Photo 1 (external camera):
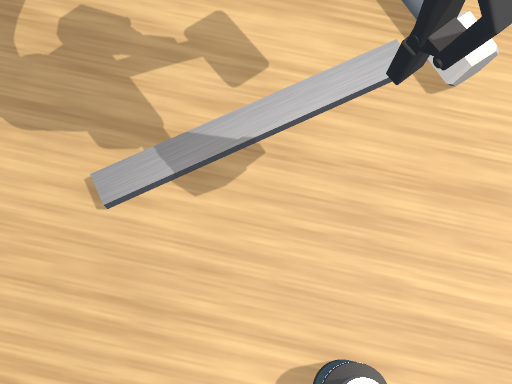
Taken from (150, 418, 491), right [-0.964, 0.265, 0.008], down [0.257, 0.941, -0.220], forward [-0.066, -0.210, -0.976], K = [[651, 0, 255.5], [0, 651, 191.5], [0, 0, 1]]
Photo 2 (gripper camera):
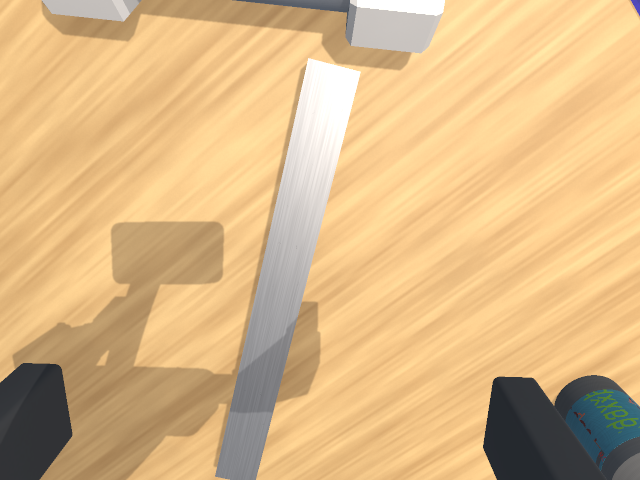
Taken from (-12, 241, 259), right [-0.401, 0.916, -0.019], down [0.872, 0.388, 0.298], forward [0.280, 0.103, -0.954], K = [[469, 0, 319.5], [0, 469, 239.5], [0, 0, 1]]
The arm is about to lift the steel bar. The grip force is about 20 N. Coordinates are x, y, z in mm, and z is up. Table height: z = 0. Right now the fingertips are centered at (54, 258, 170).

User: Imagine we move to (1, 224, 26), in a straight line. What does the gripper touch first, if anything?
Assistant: Nothing

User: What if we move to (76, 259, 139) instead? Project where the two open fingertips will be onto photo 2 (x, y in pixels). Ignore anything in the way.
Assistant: (109, 395) and (422, 404)
